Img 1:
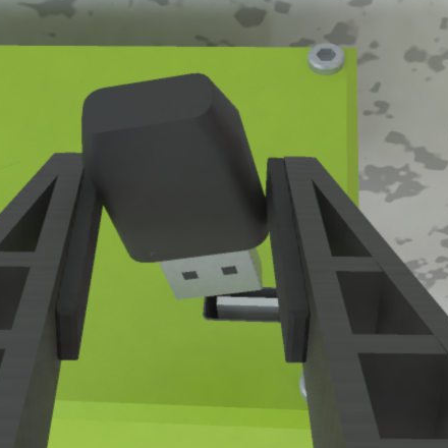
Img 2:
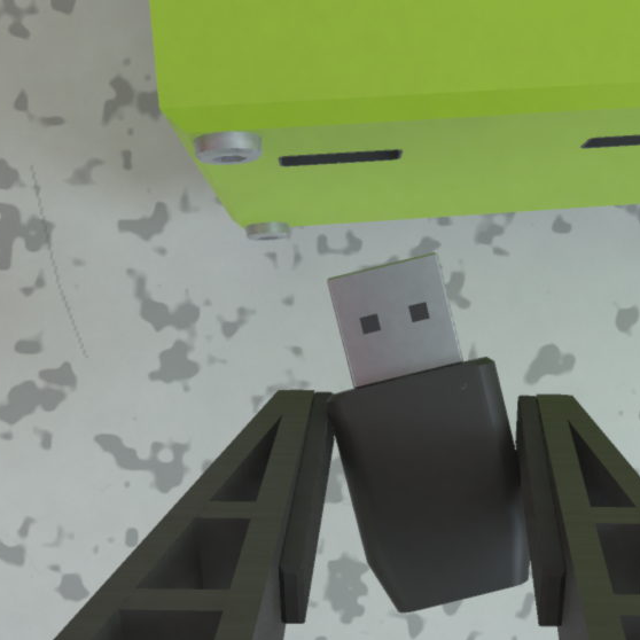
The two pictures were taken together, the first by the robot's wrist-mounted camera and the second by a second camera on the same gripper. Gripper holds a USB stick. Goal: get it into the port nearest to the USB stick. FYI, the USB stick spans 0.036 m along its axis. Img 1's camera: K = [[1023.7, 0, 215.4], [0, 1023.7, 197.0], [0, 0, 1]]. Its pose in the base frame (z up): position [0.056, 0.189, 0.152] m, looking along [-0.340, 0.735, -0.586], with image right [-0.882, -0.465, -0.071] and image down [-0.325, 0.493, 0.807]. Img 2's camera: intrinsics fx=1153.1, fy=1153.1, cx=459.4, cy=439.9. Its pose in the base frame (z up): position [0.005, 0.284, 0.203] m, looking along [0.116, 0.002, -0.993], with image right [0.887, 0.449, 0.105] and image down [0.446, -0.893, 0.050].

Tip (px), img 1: [219, 281]
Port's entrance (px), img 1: [248, 304]
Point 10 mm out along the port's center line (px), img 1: [246, 267]
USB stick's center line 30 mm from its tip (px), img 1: [161, 140]
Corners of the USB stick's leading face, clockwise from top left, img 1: [177, 273], [262, 262], [263, 290], [176, 301]
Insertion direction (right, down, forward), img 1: [0.06, 0.59, 0.80]
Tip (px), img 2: [382, 266]
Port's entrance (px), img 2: [340, 157]
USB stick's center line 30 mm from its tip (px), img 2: [448, 536]
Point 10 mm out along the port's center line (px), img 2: [348, 250]
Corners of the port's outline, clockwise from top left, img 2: [280, 156], [400, 149], [397, 159], [282, 166]
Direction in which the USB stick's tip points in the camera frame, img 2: [-0.24, -0.97, -0.09]
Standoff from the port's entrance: 12.4 mm
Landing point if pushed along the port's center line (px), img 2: [372, 148]
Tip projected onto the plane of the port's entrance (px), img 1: [224, 326]

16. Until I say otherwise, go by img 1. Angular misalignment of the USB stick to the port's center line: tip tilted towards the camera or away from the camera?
Towards

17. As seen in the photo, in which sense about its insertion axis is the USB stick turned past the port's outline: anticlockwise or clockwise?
anticlockwise

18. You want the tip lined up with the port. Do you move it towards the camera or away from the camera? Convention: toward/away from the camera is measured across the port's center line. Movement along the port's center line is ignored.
Away

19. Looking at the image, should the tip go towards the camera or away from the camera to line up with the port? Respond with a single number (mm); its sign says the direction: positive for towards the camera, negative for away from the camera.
-3.4

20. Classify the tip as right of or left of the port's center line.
Left

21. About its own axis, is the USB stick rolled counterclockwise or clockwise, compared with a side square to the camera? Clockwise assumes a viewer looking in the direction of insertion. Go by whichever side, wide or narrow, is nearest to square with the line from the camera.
Clockwise

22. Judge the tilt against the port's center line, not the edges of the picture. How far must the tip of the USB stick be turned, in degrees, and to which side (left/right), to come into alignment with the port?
9 degrees, left

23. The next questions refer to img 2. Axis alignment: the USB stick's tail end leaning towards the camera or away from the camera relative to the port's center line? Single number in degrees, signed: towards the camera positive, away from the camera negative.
-1
